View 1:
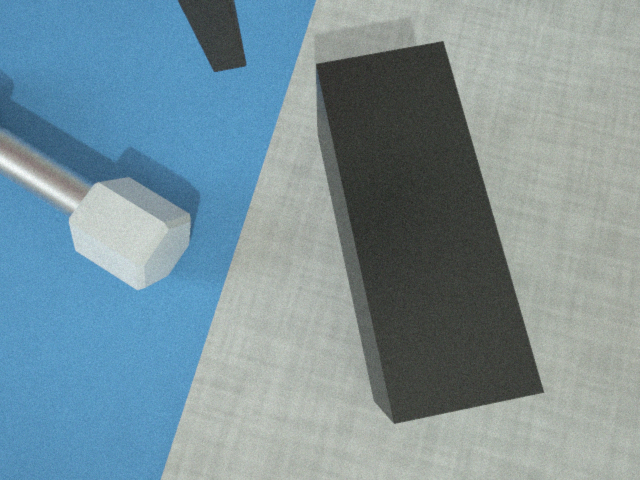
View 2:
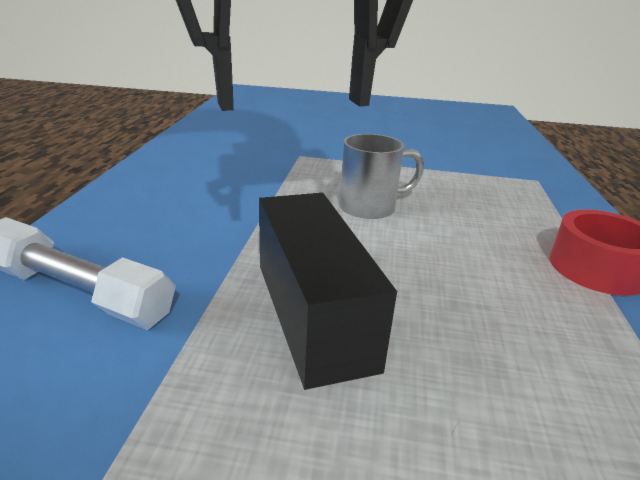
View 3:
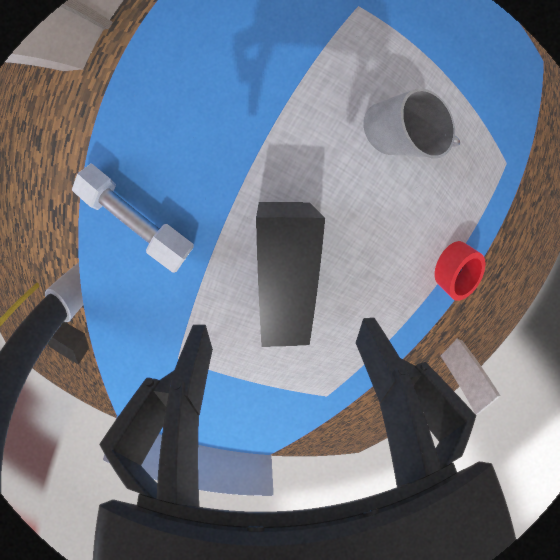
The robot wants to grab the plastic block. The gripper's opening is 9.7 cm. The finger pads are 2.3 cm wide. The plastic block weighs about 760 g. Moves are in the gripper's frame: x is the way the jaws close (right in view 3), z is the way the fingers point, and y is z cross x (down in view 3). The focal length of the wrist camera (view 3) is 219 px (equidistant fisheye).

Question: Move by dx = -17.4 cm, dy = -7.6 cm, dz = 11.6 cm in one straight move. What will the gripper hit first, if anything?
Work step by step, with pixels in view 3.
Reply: Path of the gripper's tip: (286, 336) to (119, 202)
Height above the table: 17.7 cm to 6.1 cm
Nothing is in the way.
Answer: Nothing
